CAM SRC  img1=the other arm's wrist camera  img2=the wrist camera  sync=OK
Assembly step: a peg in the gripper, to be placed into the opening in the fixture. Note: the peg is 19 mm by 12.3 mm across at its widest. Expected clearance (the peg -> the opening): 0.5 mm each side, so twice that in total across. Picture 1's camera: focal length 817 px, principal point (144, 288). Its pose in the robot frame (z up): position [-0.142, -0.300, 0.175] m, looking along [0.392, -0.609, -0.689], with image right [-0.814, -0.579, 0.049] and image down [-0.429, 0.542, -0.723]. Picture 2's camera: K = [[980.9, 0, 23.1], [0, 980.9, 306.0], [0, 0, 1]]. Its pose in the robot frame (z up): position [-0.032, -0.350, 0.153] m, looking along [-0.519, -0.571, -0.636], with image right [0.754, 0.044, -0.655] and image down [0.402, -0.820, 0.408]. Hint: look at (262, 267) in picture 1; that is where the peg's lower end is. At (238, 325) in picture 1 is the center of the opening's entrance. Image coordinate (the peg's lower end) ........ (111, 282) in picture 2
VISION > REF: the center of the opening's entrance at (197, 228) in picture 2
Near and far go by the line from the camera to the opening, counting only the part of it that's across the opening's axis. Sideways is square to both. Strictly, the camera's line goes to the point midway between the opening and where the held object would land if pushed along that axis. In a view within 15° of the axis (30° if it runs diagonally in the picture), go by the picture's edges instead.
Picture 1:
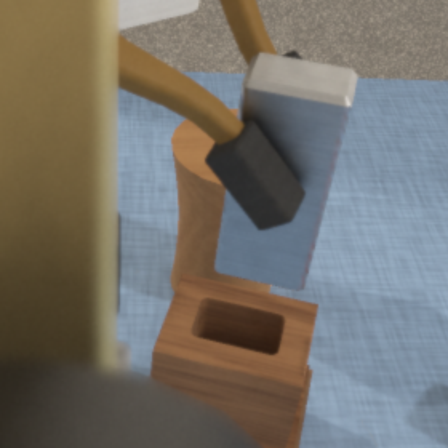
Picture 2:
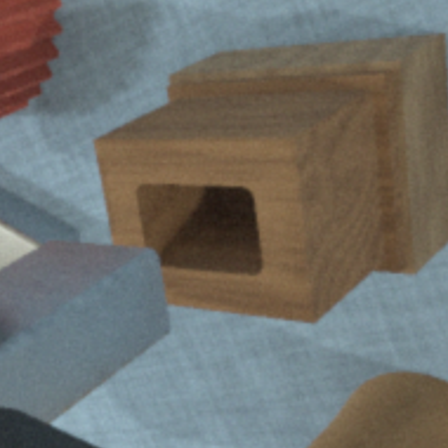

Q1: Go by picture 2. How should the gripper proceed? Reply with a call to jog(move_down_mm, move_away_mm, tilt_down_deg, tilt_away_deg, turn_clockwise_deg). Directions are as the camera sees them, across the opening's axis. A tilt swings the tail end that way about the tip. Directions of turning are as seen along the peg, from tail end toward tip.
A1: jog(0.2, -2.8, 0, 0, 0)
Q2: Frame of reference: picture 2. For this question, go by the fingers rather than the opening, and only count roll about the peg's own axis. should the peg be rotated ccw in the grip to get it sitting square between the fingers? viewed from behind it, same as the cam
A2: no
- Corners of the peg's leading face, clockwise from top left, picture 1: (228, 244), (304, 261), (297, 291), (219, 273)
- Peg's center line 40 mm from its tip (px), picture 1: (296, 100)
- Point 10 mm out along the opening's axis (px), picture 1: (244, 293)
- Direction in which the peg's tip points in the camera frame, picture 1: [-0.05, 0.72, 0.69]
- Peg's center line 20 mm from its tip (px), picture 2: (13, 347)
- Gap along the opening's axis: 17.5 mm
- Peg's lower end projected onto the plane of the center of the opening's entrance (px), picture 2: (183, 235)
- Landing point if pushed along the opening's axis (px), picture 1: (250, 324)
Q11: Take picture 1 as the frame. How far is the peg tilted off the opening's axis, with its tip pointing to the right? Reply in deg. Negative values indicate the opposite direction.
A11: -0.1
